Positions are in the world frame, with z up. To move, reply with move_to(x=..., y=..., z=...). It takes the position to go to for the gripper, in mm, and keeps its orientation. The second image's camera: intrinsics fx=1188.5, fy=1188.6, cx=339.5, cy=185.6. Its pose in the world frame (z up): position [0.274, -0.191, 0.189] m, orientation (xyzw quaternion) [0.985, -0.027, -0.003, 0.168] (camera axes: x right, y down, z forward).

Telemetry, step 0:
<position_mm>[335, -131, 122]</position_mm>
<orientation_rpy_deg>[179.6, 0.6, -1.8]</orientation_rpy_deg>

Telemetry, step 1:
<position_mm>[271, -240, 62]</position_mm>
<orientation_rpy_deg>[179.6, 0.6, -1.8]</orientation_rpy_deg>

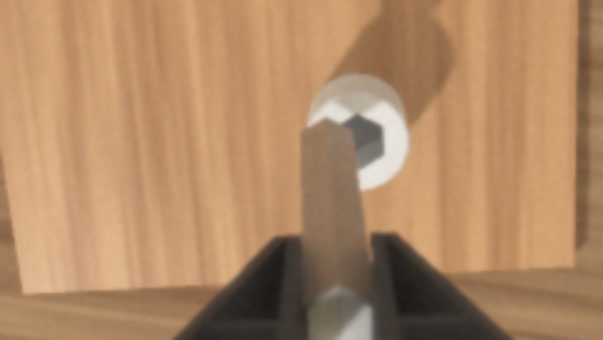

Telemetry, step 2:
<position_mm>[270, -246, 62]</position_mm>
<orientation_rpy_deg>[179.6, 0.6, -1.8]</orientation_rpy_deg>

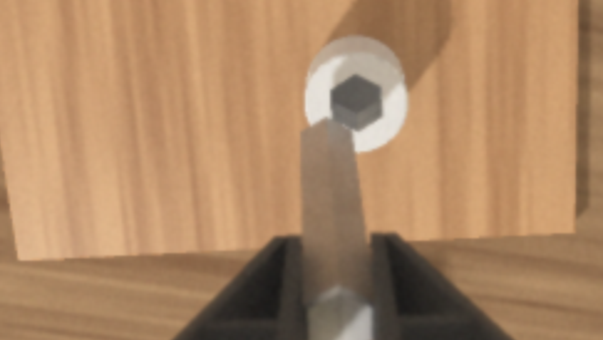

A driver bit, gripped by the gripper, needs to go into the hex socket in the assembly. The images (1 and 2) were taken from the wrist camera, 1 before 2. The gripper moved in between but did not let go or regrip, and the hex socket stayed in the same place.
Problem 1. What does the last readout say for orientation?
[179.6, 0.6, -1.8]

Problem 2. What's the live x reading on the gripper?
270

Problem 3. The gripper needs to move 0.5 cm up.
move_to(x=270, y=-246, z=67)

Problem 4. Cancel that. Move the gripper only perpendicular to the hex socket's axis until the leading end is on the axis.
move_to(x=275, y=-242, z=62)

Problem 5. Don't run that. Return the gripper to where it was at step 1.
move_to(x=271, y=-240, z=62)
